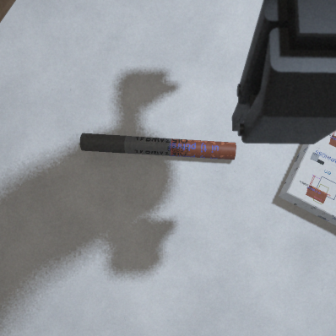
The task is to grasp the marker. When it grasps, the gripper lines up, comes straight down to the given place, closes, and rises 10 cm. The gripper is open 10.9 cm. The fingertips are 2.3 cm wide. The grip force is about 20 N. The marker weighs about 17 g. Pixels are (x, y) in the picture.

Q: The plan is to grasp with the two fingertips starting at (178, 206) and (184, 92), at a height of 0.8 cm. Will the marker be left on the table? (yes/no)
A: no
